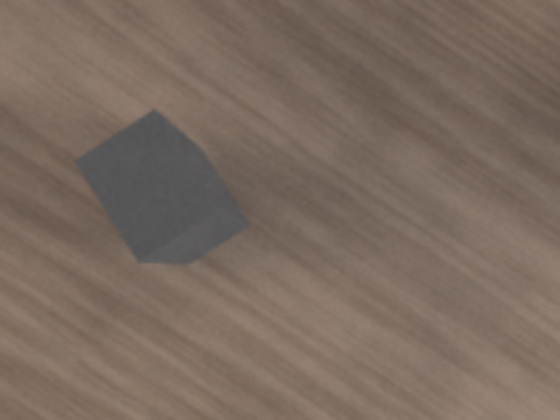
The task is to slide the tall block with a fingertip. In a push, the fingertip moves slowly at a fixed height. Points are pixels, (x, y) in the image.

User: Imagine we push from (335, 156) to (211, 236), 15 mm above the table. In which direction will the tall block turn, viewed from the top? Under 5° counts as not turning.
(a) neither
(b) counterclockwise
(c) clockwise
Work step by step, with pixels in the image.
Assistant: In the image, it goes mostly left.
The center of mass is at (174, 197). Projected to the push's height, it's at (190, 204).
The push's line passes below the center of mass.
Pushing left, below the center of mass, turns it clockwise.
Answer: c
